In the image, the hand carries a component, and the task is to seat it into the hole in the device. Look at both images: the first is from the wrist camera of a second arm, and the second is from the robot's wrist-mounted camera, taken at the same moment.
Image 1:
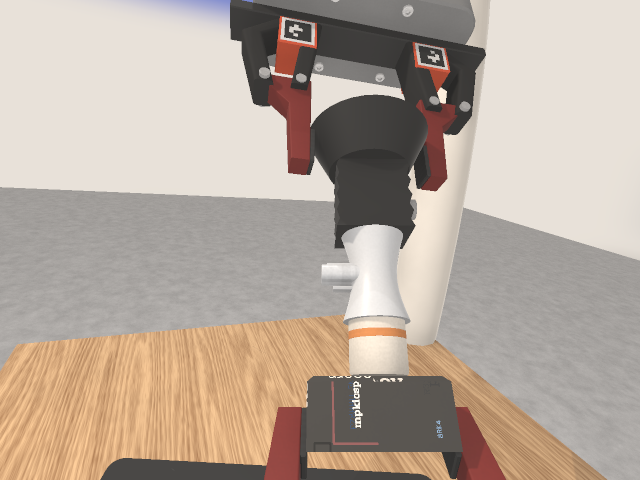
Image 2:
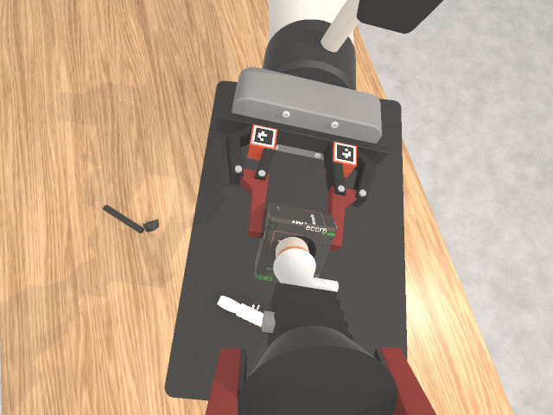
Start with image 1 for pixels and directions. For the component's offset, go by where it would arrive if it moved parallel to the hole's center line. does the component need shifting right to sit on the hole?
no
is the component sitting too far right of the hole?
yes
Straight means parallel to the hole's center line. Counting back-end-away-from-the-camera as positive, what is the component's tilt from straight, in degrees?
-6 degrees
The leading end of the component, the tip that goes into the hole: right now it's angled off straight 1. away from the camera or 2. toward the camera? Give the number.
1
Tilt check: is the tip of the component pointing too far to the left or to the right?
left
